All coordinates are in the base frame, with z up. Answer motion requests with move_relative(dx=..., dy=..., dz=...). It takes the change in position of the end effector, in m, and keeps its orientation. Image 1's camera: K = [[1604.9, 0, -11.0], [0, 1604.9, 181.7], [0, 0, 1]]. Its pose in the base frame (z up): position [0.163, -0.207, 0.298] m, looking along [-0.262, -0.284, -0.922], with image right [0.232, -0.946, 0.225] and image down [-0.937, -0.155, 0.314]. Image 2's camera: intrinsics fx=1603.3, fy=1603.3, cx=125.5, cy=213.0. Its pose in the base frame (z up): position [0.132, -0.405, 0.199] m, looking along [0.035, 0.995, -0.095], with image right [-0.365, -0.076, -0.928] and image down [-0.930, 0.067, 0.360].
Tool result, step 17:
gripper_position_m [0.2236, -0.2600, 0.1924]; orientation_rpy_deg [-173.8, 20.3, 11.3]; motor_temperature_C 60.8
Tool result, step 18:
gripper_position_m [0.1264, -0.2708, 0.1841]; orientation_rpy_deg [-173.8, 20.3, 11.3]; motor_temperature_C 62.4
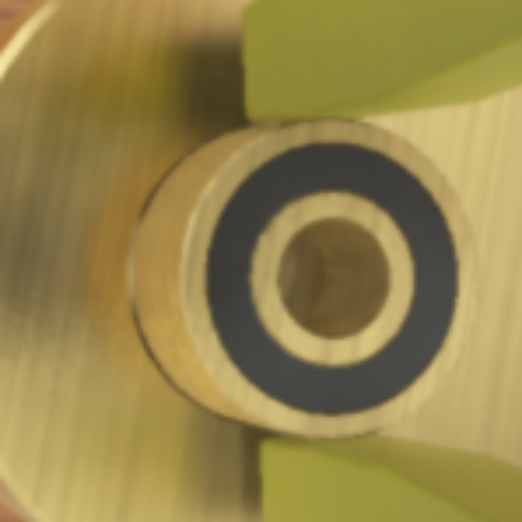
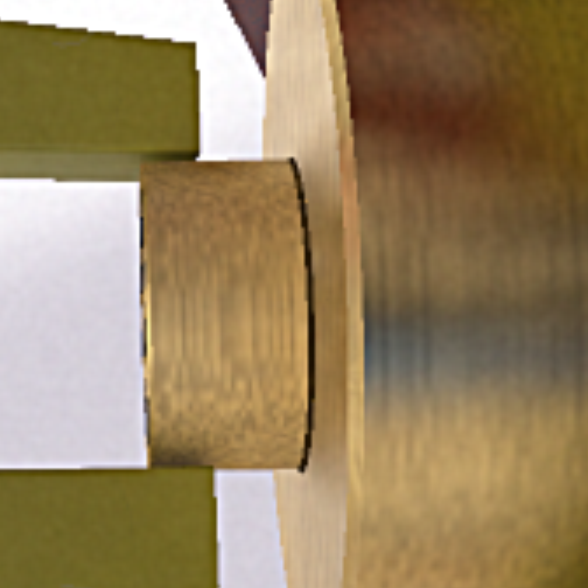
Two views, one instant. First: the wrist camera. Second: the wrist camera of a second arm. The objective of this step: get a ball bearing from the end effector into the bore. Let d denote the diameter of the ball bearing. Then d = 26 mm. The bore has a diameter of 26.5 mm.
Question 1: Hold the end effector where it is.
move_relative(dx=0.0000, dy=0.0000, dz=0.0000)

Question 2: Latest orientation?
[-173.8, 20.3, 11.3]

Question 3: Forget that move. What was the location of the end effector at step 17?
[0.2236, -0.2600, 0.1924]
